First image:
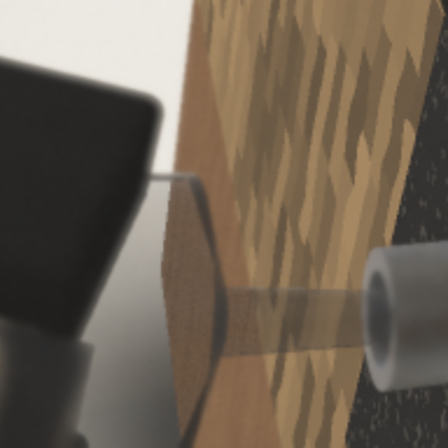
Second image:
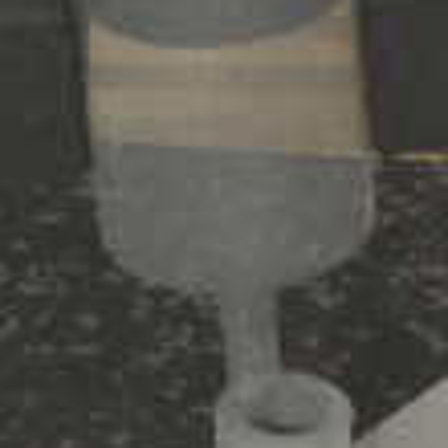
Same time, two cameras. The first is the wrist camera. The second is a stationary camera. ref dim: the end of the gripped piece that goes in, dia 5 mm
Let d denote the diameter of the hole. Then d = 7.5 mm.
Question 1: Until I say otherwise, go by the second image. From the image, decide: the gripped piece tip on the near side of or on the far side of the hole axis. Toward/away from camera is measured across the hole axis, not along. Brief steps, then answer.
The second image: tip at (253, 383), hole at (284, 409)
The first image: tip at (376, 317), hole at (378, 318)
Let g be the gap along the axis, d the offset away from the second image's camera, and s the offset to the right in the second image
s ≈ -2.6 mm
In the second image it looks 2.0 mm out along the axis: 0.83 g + 0.56 d = 2.0
In the first image it looks 0.2 mm out along the axis: 0.97 g - 0.16 d + 0.19 s = 0.2
Solving: g = 1.0 mm, d = 2.0 mm
Final answer: Far side
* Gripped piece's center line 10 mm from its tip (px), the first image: (250, 320)
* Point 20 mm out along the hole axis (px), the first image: (121, 346)
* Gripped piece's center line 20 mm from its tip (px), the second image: (233, 169)
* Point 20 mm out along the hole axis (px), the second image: (294, 194)
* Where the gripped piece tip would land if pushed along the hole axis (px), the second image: (253, 393)
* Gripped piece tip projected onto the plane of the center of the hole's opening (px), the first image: (388, 316)
